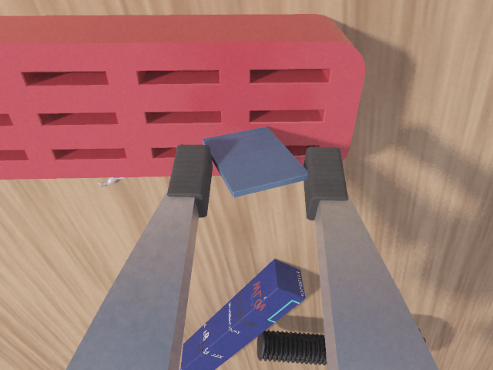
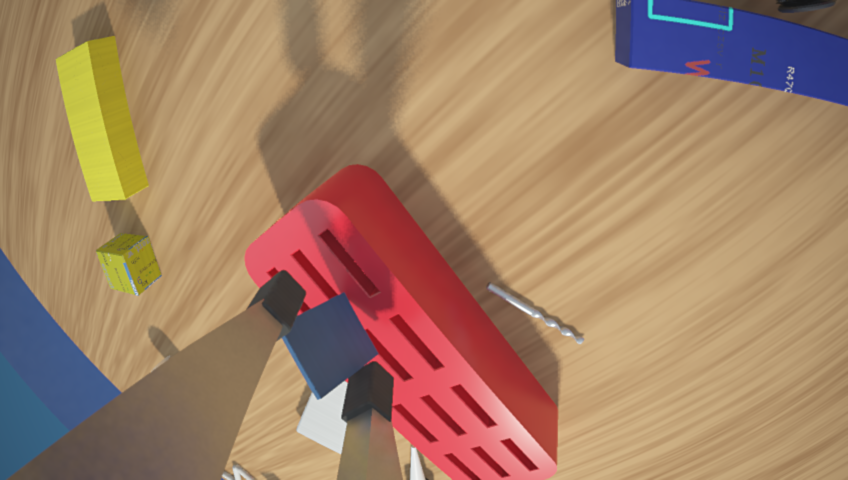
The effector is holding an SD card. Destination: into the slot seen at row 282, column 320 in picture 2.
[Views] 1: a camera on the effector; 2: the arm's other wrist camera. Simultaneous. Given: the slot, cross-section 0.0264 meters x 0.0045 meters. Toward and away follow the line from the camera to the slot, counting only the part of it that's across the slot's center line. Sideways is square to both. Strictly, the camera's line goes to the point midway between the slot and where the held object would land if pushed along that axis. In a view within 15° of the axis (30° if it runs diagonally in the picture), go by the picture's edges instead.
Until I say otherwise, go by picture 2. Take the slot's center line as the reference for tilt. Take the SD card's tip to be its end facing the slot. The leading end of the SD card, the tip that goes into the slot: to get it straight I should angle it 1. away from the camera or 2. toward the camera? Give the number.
2

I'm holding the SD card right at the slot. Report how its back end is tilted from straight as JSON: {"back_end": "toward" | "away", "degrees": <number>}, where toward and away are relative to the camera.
{"back_end": "toward", "degrees": 6}

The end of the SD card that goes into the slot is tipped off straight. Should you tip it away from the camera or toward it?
toward

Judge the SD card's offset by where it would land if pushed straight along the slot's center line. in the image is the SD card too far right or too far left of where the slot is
too far right

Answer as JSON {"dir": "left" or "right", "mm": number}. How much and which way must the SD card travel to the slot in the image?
{"dir": "left", "mm": 19}

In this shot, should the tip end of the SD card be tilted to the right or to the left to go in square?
It should be tilted to the left.

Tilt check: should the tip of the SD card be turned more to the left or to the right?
left

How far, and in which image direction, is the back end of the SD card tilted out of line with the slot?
18° to the left

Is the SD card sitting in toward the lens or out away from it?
out

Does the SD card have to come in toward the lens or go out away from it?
in

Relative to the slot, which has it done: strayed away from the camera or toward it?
away
